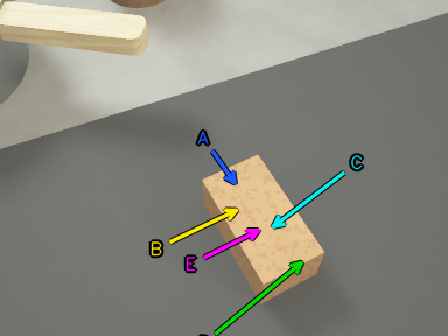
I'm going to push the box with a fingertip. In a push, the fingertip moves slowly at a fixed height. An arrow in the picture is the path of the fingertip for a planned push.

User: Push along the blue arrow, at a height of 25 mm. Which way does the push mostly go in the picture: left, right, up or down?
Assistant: down

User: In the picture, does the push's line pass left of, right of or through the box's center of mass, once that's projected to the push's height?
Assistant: Through it

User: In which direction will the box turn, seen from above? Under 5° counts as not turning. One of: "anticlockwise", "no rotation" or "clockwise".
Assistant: no rotation
